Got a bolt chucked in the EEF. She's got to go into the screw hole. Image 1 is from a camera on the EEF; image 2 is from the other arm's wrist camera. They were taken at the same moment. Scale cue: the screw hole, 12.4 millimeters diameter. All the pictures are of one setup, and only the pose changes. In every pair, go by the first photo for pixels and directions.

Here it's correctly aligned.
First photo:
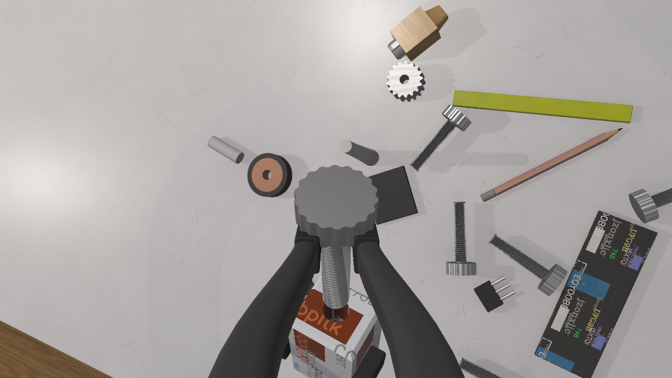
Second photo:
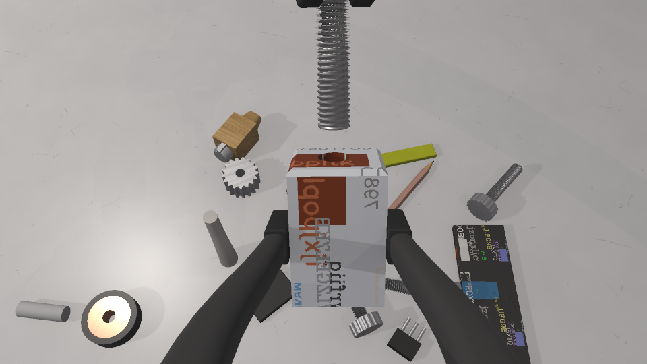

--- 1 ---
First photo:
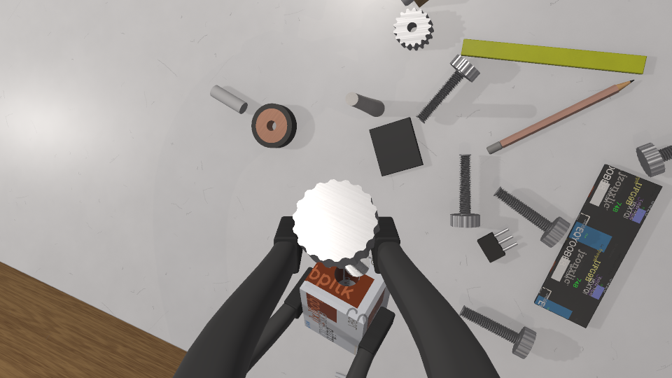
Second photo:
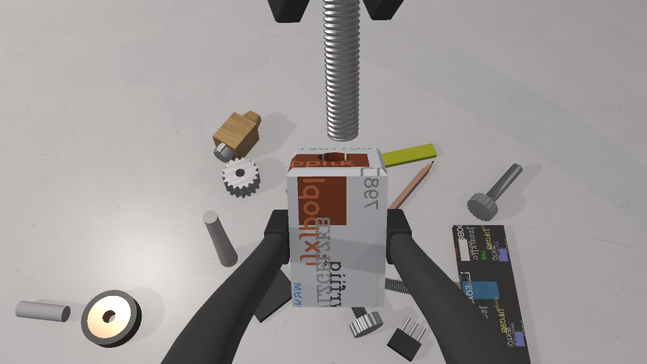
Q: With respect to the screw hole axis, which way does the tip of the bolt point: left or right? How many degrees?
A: Right, 7 degrees
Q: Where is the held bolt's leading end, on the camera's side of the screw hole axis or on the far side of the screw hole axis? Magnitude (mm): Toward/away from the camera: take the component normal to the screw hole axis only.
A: Far side, 1.5 mm
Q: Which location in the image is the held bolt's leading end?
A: (357, 264)
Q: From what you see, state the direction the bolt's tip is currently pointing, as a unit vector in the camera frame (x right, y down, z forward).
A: [0.15, 0.35, 0.93]
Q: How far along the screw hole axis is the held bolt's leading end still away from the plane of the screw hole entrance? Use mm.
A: 7.8 mm
